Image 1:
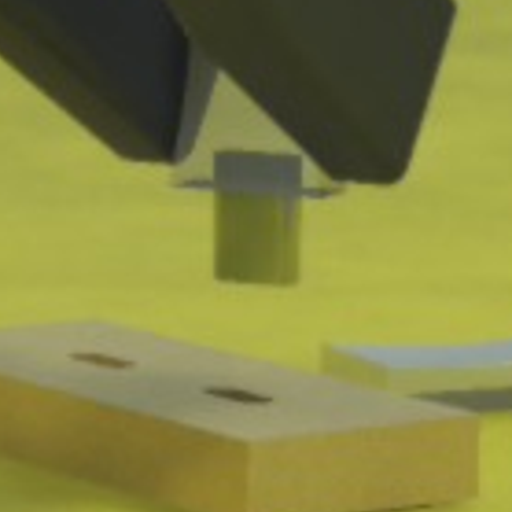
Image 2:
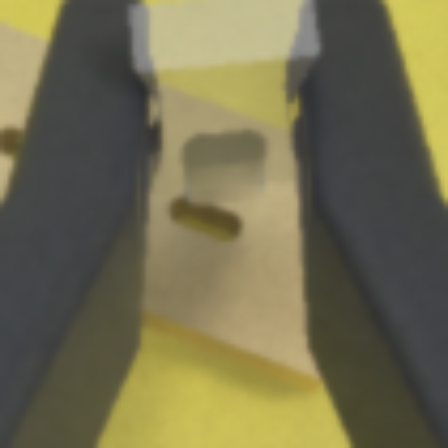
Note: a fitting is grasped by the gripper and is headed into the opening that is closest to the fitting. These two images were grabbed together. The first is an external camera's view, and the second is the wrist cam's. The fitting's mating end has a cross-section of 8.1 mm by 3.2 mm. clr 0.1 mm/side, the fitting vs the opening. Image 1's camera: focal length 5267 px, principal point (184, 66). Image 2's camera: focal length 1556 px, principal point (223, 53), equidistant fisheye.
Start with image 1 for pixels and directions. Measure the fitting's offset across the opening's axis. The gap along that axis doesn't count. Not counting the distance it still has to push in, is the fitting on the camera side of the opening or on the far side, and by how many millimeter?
On the camera side, 1 mm.

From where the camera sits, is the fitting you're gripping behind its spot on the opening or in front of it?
In front

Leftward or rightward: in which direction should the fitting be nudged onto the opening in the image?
Leftward
